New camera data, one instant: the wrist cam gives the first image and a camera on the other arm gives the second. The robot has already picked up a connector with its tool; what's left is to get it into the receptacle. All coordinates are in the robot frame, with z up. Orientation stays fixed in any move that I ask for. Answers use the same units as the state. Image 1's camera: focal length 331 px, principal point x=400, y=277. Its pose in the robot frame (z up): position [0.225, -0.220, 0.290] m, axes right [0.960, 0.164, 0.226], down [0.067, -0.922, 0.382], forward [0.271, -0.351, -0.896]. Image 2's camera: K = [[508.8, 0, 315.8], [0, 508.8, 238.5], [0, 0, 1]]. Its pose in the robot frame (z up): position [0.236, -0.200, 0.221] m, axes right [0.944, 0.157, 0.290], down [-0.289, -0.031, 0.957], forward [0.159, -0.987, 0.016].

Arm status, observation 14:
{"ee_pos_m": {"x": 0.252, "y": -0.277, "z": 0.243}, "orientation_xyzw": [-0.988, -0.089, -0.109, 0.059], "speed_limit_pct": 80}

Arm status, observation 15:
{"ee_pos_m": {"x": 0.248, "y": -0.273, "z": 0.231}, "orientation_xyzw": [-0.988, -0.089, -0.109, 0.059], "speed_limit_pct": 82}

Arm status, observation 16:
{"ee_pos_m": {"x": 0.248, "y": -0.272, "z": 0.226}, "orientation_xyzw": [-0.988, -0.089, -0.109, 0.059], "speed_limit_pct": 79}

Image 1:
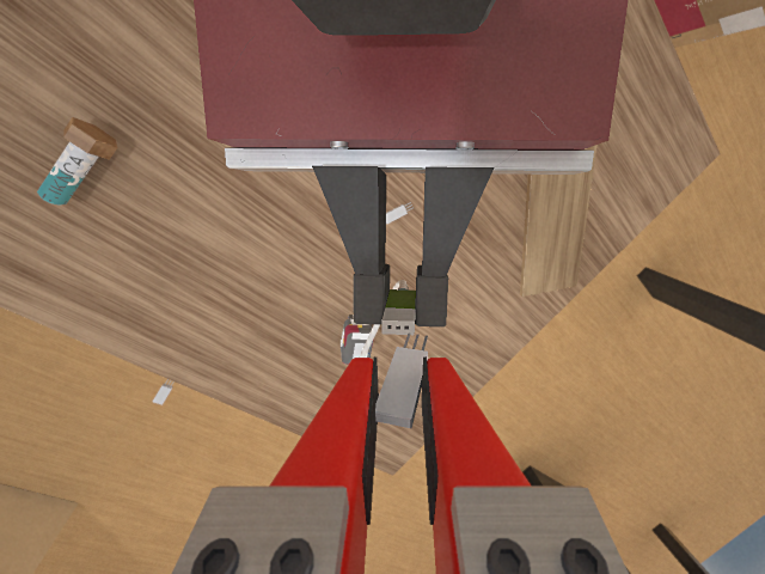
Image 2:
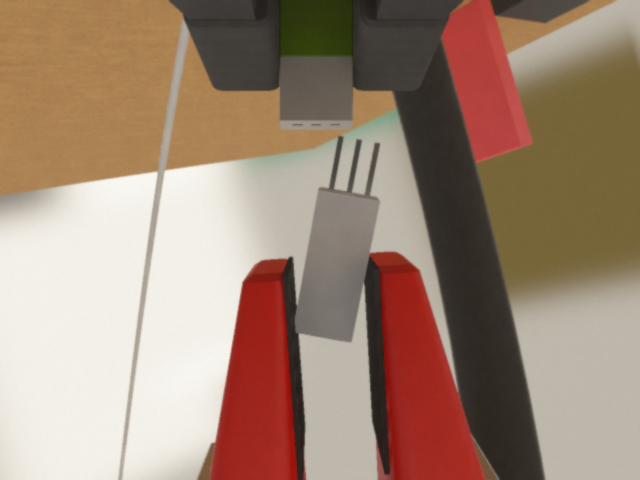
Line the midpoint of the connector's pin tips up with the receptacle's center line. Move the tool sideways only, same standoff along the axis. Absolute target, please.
{"x": 0.242, "y": -0.272, "z": 0.224}
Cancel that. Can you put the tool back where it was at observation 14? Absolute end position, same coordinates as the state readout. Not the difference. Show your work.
Now at {"x": 0.248, "y": -0.272, "z": 0.226}
Move by {"x": 0.004, "y": -0.005, "z": 0.017}
x: 0.248 + 0.004 = 0.252
y: -0.272 - 0.005 = -0.277
z: 0.226 + 0.017 = 0.243
So: {"x": 0.252, "y": -0.277, "z": 0.243}
